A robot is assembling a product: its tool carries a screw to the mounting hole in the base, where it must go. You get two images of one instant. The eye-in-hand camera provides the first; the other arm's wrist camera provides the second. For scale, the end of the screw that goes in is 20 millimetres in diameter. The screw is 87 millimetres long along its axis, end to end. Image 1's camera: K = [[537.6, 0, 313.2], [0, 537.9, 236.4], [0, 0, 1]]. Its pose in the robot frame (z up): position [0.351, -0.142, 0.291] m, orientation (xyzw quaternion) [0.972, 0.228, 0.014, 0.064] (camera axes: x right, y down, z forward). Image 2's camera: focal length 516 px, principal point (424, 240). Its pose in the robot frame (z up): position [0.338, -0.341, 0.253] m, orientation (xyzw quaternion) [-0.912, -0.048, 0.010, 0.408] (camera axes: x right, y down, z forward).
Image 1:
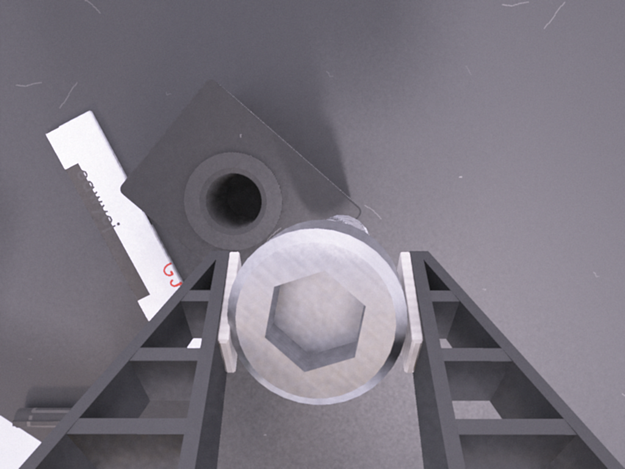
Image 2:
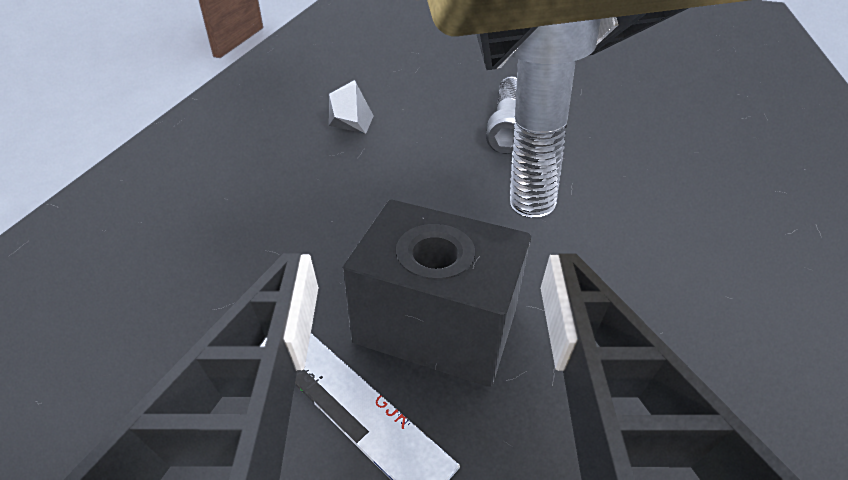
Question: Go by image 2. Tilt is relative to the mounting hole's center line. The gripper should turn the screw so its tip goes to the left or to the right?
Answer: So the tip goes to the left.
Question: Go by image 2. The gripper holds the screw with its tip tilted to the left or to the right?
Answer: The tip is tilted to the right.
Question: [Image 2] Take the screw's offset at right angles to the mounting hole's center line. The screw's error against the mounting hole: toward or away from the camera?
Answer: Away
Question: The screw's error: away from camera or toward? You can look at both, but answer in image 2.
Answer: Away from the camera.
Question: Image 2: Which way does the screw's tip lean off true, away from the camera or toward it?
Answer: Away
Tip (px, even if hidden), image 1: (341, 244)
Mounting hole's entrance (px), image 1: (232, 201)
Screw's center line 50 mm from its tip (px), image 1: (330, 276)
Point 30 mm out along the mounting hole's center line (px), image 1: (218, 208)
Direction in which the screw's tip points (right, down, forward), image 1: [0.10, -0.14, 0.99]
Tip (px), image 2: (532, 204)
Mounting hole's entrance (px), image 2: (435, 249)
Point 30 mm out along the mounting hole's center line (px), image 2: (438, 196)
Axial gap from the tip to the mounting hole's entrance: 25.2 mm
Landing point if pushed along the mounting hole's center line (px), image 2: (523, 247)
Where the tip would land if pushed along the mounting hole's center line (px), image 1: (338, 234)
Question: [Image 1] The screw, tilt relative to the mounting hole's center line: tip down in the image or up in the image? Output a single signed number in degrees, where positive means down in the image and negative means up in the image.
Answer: 0
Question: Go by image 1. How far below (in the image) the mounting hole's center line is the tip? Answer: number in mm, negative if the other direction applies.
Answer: 12.3
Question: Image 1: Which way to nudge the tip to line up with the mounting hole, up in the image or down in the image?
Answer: Up
